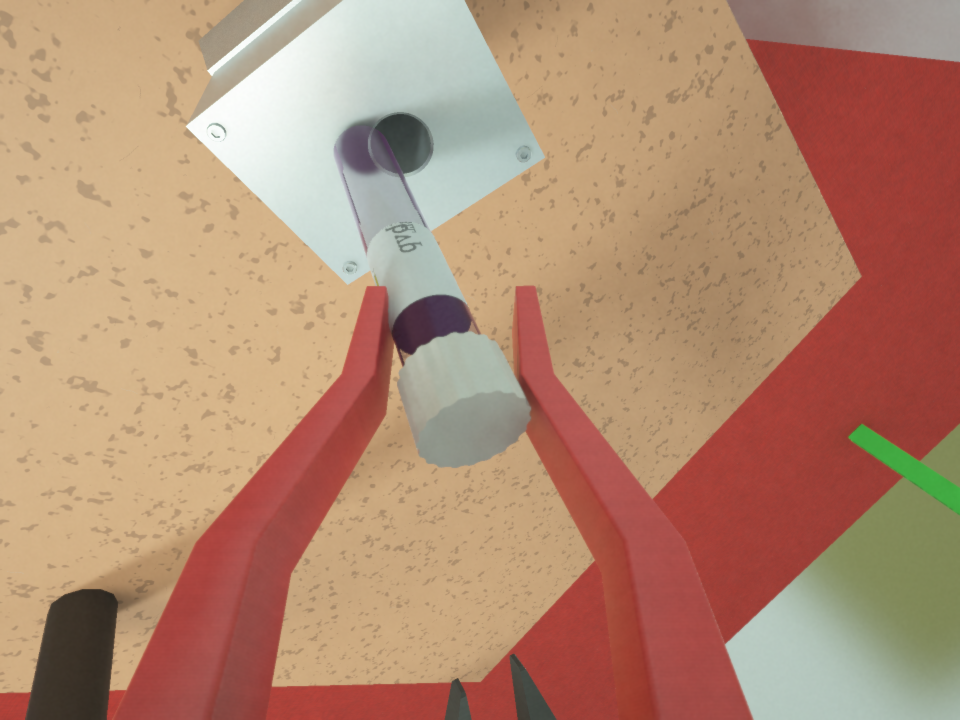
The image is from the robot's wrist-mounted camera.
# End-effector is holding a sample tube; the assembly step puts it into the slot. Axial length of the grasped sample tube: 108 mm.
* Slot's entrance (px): [401, 146]
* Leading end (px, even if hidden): [361, 152]
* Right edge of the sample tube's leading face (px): [386, 147]
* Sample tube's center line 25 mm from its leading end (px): [378, 193]
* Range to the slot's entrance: 17.9 cm
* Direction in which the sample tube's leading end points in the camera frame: [-0.32, -0.70, 0.64]
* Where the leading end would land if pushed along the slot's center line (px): [361, 150]
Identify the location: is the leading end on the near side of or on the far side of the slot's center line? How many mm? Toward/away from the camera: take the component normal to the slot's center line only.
0 mm
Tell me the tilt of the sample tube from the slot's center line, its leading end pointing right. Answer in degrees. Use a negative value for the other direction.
-8
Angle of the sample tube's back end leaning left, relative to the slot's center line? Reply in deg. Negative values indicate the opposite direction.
-8
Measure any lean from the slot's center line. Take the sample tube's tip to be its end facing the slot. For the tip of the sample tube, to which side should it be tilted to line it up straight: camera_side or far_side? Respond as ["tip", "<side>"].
["tip", "far_side"]
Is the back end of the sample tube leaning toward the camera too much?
No
